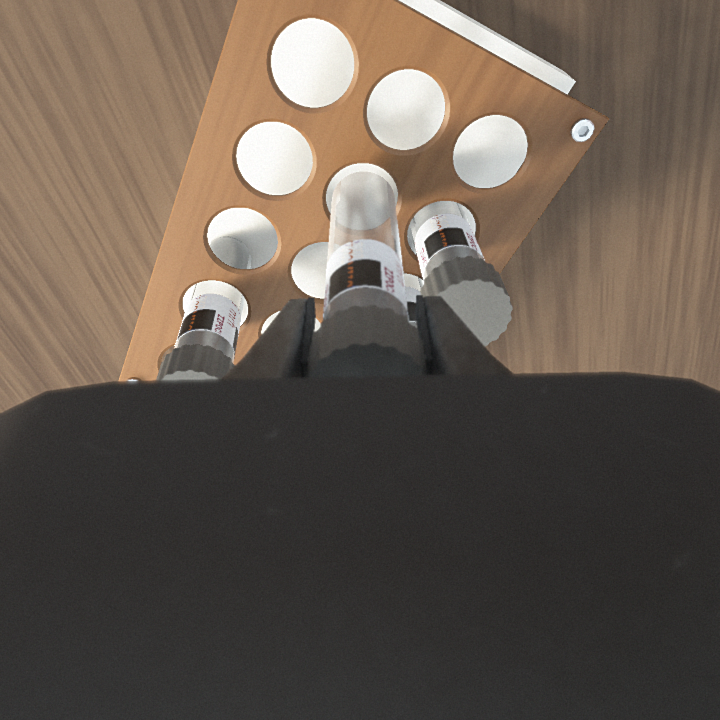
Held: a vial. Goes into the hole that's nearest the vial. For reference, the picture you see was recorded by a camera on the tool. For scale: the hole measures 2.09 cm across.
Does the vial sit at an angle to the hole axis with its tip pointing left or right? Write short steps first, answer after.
Tip at (363, 200)
50 mm back along its center line: (365, 302)
If it were straight, that would be at (376, 301)
The difference has a component of 10.8 px left
At about 4.76 px/mm, that's 10.8 / 4.76 = 2.3 mm
Its tail end leans asin(2.3 / 50) = 3° that way, so its tip points right
Answer: right
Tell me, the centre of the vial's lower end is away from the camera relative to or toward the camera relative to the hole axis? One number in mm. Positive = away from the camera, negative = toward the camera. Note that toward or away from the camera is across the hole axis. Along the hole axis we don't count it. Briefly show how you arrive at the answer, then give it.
Tip at (363, 200), hole at (362, 199)
Gap along the axis ≈ 8.3 mm
Pushed straight in, it lands at (361, 188)
Its miss has a component of 11.7 px toward the camera
Scale that way ≈ 3.31 px/mm
Offset = 11.7 / 3.31 = 3.5 mm
Answer: -3.5
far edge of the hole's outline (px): (366, 232)
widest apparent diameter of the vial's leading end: 56 px
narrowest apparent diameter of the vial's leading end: 53 px
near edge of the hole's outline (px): (357, 164)
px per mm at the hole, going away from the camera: 3.3
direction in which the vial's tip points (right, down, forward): [0.00, -0.63, 0.78]
